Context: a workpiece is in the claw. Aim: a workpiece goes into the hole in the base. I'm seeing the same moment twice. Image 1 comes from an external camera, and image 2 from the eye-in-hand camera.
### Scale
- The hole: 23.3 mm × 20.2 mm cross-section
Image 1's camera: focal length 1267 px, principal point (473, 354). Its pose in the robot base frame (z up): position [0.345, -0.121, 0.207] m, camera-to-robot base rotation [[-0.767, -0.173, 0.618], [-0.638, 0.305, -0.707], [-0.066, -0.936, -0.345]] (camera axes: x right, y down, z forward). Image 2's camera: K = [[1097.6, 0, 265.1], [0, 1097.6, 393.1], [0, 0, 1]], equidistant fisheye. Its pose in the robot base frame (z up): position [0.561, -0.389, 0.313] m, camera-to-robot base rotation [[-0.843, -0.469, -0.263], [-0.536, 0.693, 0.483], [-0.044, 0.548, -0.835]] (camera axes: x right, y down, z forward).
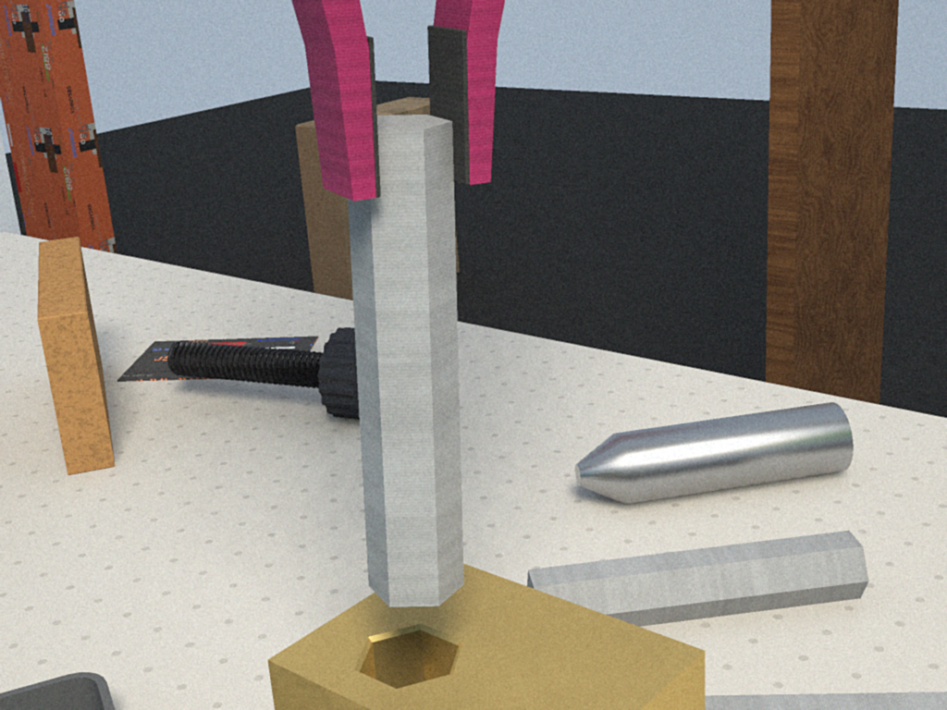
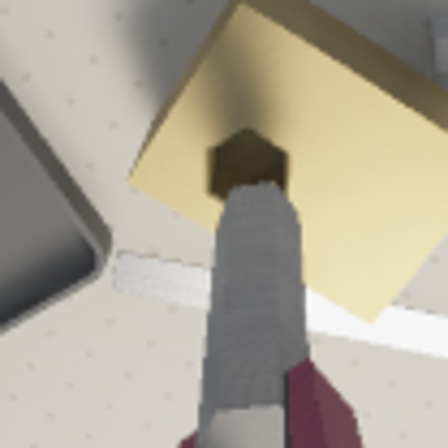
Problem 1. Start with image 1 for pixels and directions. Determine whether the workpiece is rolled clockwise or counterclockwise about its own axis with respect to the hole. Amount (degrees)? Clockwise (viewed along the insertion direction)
20 deg clockwise

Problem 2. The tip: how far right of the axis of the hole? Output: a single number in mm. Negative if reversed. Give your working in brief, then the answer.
Tip at (416, 585), hole at (409, 654)
Gap along the axis ≈ 20.0 mm
Pushed straight in, it lands at (423, 664)
Its miss has a component of 13.4 px right
Scale that way ≈ 4.54 px/mm
Offset = 13.4 / 4.54 = 3.0 mm
Final answer: 3.0

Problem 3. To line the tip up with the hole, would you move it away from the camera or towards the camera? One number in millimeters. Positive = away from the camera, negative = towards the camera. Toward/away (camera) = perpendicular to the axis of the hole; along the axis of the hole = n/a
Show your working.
Image 1: tip at (416, 585), hole at (409, 654)
Image 2: tip at (258, 218), hole at (247, 173)
Let g be the gap along the axis, d the offset away from image 1's camera, and s the offset to the right in image 1
s ≈ 3.0 mm
In image 1 it looks 14.3 mm out along the axis: 0.84 g + 0.55 d = 14.3
In image 2 it looks 10.4 mm out along the axis: 0.38 g - 0.86 d - 0.34 s = 10.4
Solving: g = 19.9 mm, d = -4.5 mm
Final answer: 4.5

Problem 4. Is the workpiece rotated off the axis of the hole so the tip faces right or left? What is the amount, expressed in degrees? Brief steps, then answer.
Tip at (416, 585)
50 mm back along its center line: (407, 365)
If it were straight, that would be at (395, 367)
The difference has a component of 11.8 px right
At about 4.99 px/mm, that's 11.8 / 4.99 = 2.4 mm
Its back end leans asin(2.4 / 50) = 3° that way, so its tip points left
Final answer: 3 deg left

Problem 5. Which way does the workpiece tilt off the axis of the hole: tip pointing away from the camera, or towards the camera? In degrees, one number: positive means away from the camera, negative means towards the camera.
0

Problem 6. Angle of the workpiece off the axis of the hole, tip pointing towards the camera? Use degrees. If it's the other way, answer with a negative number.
0
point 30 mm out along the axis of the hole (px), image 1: (397, 535)
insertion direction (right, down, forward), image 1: [0.07, 0.94, 0.34]
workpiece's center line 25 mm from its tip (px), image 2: (257, 261)
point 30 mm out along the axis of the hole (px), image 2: (239, 220)
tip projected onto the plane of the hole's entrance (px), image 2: (262, 186)

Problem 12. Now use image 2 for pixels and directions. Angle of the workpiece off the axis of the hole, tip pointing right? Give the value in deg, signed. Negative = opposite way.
-2
